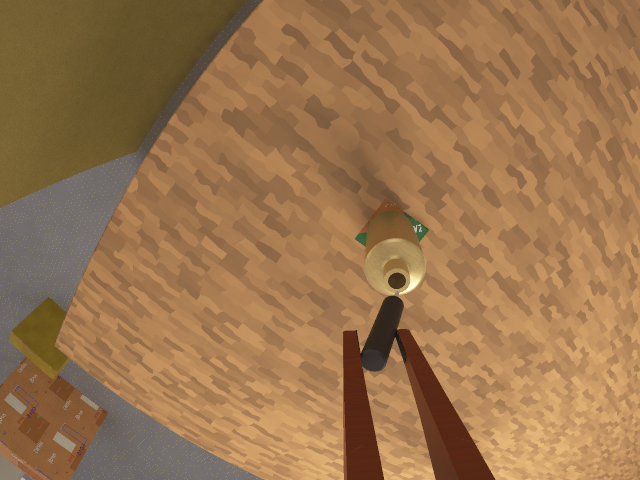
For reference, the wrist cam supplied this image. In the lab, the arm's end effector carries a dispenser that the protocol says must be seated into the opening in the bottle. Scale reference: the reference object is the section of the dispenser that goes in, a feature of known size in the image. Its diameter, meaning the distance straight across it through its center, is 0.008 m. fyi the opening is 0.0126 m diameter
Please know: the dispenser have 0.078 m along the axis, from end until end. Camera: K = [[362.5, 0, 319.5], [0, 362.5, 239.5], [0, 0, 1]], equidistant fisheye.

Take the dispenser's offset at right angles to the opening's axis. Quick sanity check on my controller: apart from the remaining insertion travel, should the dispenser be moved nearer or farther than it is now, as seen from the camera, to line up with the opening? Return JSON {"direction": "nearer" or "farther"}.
{"direction": "nearer"}
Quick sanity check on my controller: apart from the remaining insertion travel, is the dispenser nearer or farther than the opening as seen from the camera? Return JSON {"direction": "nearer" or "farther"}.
{"direction": "farther"}
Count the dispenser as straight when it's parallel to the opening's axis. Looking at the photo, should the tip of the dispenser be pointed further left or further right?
It should be pointed further left.
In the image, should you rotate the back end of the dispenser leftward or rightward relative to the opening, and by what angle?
Rightward, 11°
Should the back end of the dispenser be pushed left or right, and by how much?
Right, 11°
